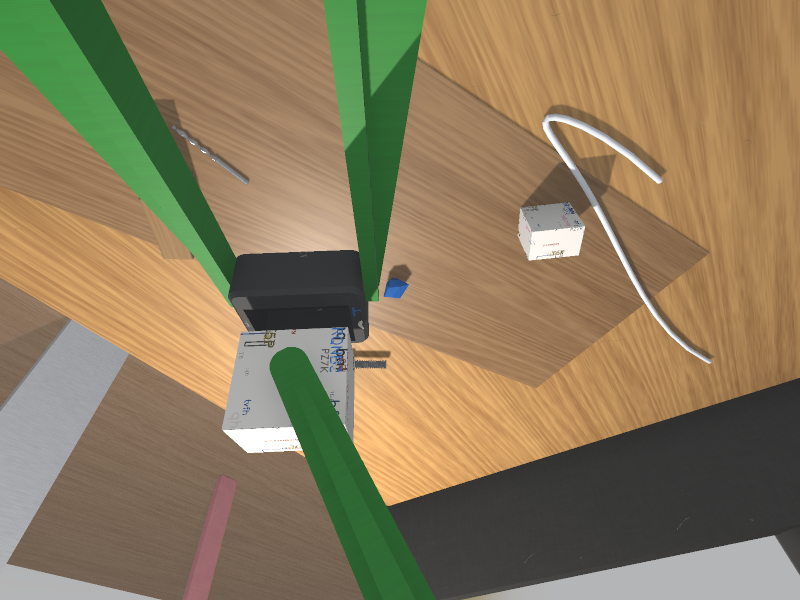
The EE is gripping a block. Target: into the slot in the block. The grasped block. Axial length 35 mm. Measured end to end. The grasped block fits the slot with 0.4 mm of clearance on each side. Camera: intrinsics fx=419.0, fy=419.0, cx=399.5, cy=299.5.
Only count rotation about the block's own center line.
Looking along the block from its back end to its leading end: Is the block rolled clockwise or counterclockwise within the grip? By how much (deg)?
0.0°
